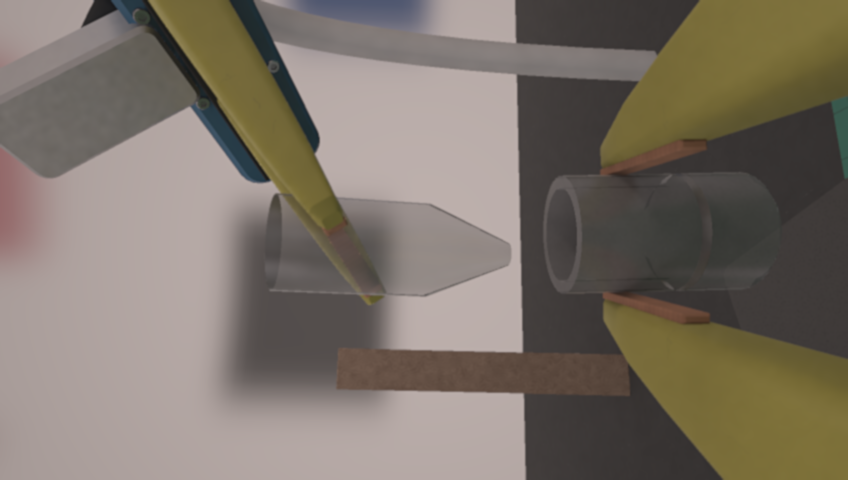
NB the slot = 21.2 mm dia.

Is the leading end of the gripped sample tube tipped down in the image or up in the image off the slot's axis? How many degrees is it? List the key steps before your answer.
Leading end at (507, 254)
50 mm back along its center line: (280, 242)
If it were straight, that would be at (285, 259)
The difference has a component of 17.5 px up in the image
At about 4.59 px/mm, that's 17.5 / 4.59 = 3.8 mm
Its rear end leans asin(3.8 / 50) = 4° that way, so its leading end points down in the image
Final answer: 4° down

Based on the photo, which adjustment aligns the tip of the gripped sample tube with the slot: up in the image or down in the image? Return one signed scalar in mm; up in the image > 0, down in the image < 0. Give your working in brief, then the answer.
Leading end at (507, 254), slot at (560, 234)
Gap along the axis ≈ 11.8 mm
Pushed straight in, it lands at (559, 253)
Its miss has a component of 18.3 px down in the image
Scale that way ≈ 4.43 px/mm
Offset = 18.3 / 4.43 = 4.1 mm
Final answer: 4.1

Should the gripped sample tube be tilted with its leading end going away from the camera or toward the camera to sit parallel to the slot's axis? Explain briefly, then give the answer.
If it were straight, the gripped sample tube would be seen about 78° from end-on
It's seen about 71° from end-on
Its rear end leans 78 - 71 = 7° toward the camera, so its leading end points away from the camera
Final answer: Toward

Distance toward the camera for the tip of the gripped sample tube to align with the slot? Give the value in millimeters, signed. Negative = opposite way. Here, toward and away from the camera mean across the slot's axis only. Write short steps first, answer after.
Leading end at (507, 254), slot at (560, 234)
Gap along the axis ≈ 11.8 mm
Pushed straight in, it lands at (559, 253)
Its miss has a component of 1.0 px away from the camera
Scale that way ≈ 1.43 px/mm
Offset = 1.0 / 1.43 = 0.7 mm
Final answer: 0.7

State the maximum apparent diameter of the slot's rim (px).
94

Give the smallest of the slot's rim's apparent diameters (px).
31

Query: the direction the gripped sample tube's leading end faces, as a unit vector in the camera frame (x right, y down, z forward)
[0.99, 0.06, 0.14]

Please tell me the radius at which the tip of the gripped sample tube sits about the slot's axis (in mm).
4.2

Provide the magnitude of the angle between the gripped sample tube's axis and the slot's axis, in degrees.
8
